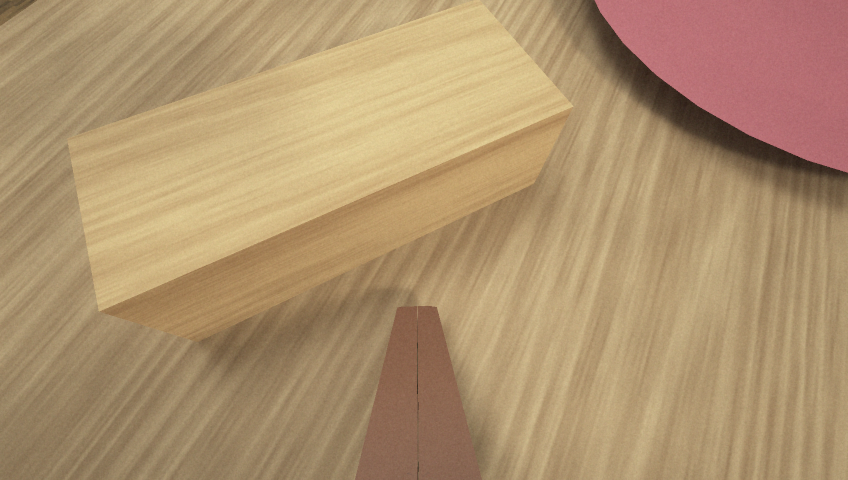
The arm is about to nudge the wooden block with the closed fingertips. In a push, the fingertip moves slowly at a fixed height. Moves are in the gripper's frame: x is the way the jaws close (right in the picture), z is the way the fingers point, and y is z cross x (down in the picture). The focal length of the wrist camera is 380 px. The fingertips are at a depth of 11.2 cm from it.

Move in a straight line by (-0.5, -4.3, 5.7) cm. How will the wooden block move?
It slides, and turns counterclockwise by about 35° (seen from above).

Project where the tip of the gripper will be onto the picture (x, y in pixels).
(401, 124)

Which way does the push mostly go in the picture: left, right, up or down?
up

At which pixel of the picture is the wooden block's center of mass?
(342, 165)

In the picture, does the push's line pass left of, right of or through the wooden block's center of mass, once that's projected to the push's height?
Right of it
